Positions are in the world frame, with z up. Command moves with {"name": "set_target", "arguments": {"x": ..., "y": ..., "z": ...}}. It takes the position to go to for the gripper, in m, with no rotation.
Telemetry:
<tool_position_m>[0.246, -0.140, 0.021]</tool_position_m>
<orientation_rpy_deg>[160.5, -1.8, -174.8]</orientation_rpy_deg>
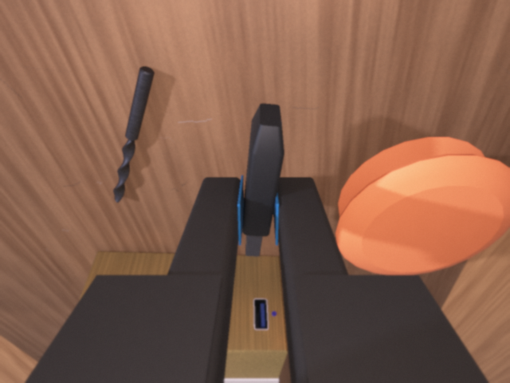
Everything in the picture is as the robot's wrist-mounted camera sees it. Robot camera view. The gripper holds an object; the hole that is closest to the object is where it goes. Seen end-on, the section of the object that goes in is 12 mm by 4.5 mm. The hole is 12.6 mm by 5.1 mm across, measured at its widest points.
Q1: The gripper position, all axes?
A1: [0.246, -0.140, 0.021]
